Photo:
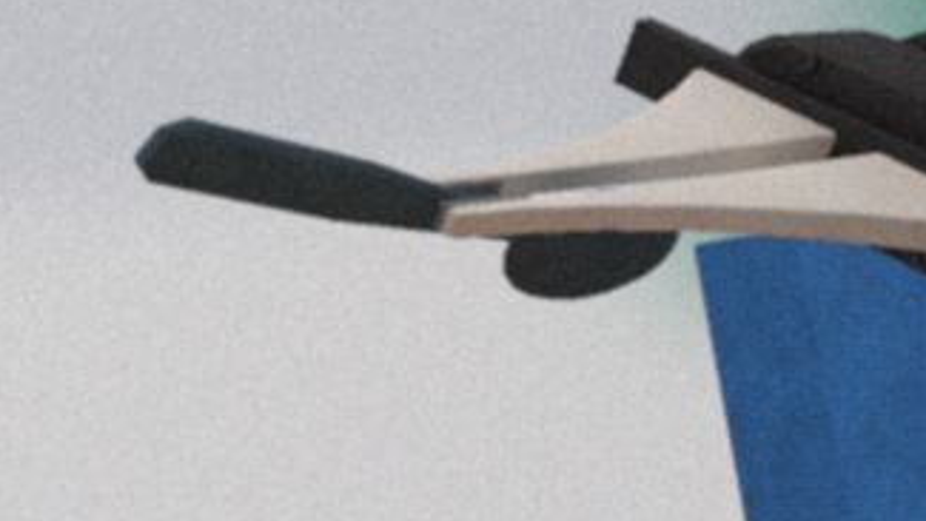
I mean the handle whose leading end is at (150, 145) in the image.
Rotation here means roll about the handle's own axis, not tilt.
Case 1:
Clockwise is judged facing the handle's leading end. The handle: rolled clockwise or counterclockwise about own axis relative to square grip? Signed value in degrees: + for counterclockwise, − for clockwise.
-17
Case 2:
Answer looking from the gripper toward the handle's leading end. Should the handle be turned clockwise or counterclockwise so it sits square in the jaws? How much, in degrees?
17° clockwise
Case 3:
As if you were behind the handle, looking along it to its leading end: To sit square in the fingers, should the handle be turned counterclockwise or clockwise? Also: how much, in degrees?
17° clockwise
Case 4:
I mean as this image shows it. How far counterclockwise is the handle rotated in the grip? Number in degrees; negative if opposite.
-17
